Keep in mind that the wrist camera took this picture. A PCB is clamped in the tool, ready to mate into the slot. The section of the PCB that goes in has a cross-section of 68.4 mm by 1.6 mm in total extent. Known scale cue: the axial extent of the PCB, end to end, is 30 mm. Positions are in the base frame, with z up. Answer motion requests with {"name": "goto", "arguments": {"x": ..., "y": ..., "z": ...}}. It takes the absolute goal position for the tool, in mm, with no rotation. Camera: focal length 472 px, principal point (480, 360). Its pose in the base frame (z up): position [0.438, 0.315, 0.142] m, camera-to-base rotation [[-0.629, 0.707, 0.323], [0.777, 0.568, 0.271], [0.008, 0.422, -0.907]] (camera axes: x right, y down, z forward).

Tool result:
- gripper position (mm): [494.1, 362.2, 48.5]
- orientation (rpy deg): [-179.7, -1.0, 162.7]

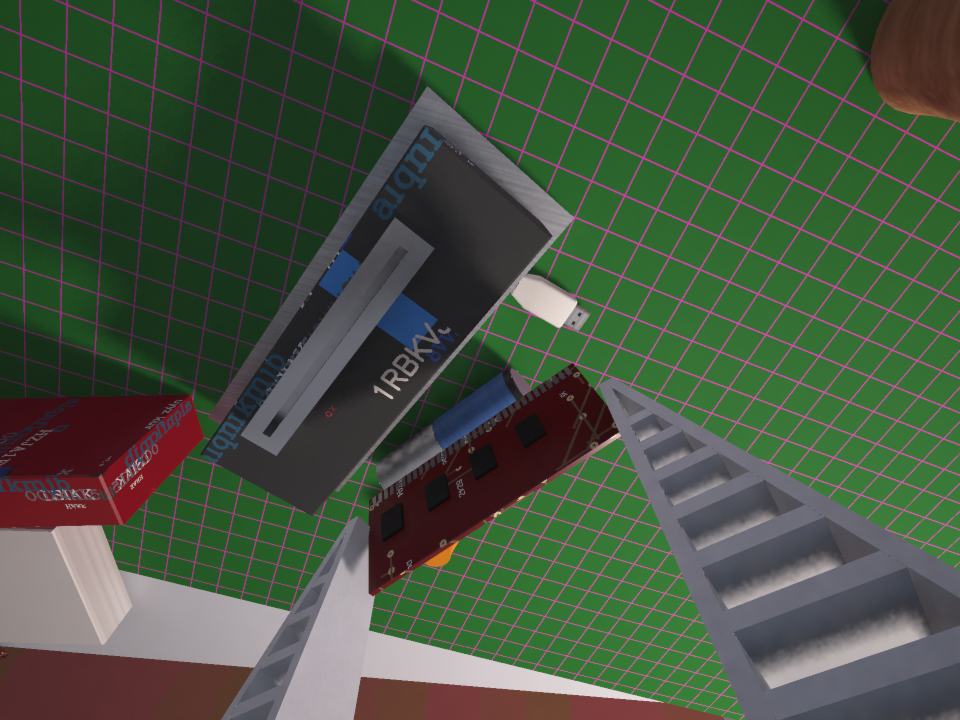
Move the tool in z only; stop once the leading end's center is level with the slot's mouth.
{"name": "goto", "arguments": {"x": 494.1, "y": 362.2, "z": 42.1}}
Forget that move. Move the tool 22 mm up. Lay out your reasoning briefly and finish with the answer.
Now at [494.1, 362.2, 48.5]
Move by [0.0, 0.0, 22.0]
x: 494.1 + 0.0 = 494.1
y: 362.2 + 0.0 = 362.2
z: 48.5 + 22.0 = 70.5
So: {"name": "goto", "arguments": {"x": 494.1, "y": 362.2, "z": 70.5}}
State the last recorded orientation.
[-179.7, -1.0, 162.7]
